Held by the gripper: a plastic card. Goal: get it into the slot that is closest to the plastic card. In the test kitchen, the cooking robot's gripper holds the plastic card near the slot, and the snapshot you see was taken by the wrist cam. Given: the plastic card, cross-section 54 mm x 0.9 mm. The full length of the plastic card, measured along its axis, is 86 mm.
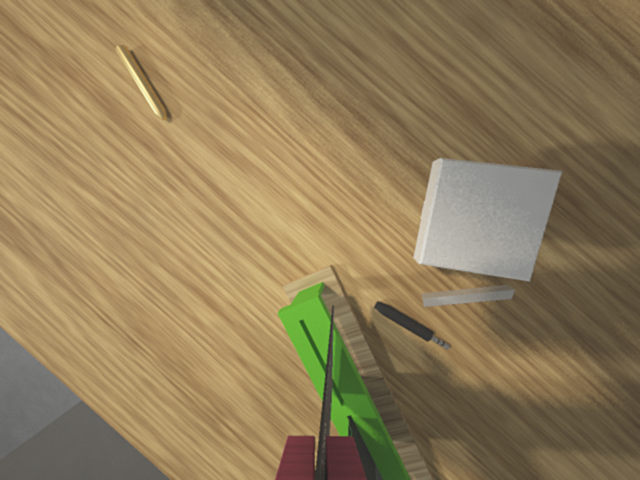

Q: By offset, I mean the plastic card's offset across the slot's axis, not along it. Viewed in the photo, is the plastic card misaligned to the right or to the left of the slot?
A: Right
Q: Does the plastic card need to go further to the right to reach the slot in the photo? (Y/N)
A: N
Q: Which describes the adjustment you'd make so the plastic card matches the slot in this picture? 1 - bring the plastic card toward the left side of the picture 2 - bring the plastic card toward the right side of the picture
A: 1
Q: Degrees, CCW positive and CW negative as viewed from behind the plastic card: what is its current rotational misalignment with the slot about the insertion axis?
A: -26°
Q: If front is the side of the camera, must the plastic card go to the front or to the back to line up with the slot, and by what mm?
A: To the back, 10.0 mm.
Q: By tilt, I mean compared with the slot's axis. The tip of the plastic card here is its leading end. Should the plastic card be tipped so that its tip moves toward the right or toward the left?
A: Its tip should move toward the right.
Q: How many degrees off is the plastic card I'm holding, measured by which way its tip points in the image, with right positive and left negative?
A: -4°
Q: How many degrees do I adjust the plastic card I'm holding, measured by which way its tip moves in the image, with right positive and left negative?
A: 4°
